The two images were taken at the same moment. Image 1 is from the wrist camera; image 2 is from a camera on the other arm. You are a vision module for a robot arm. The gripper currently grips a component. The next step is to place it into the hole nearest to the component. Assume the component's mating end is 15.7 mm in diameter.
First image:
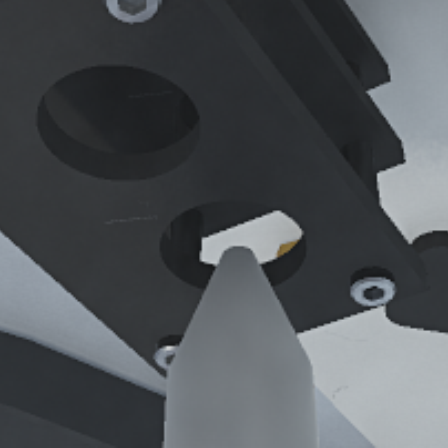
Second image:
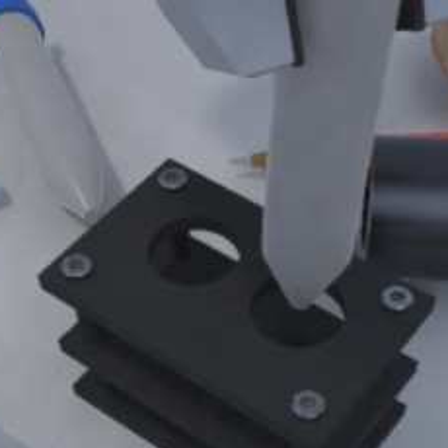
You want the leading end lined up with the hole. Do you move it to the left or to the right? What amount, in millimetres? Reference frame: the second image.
0 mm

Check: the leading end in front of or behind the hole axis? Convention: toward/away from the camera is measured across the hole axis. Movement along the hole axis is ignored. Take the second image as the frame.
behind

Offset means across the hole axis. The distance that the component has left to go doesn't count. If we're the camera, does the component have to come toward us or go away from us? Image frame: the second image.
toward us
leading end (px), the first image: [238, 255]
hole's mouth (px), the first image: [233, 249]
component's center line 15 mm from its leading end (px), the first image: [240, 384]
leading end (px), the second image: [300, 301]
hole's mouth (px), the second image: [297, 308]
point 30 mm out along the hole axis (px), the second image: [306, 184]
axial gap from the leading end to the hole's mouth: 1 mm
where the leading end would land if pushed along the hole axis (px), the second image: [299, 305]
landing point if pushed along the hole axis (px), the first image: [238, 246]
